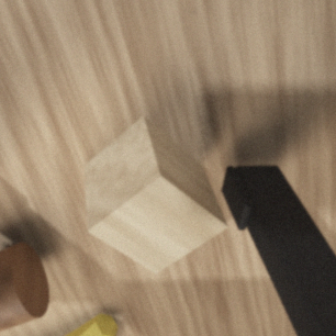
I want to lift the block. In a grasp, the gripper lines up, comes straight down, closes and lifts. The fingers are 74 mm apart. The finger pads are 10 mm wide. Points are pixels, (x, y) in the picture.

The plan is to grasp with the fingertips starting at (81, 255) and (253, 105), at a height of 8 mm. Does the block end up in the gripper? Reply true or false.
true
